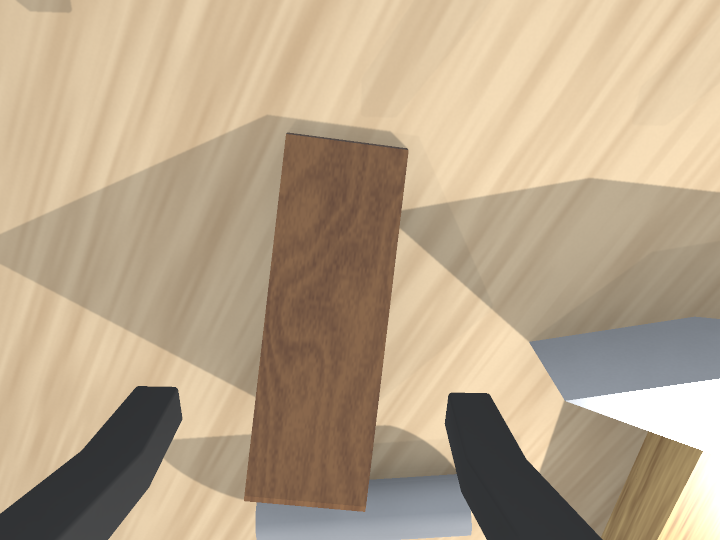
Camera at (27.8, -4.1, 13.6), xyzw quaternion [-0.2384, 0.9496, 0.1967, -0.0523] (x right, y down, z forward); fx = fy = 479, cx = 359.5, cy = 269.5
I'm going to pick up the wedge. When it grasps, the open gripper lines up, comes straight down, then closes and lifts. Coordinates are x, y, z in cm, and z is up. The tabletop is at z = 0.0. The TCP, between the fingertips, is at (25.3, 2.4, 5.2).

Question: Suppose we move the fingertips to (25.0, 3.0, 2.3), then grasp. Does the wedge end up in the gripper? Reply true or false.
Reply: true
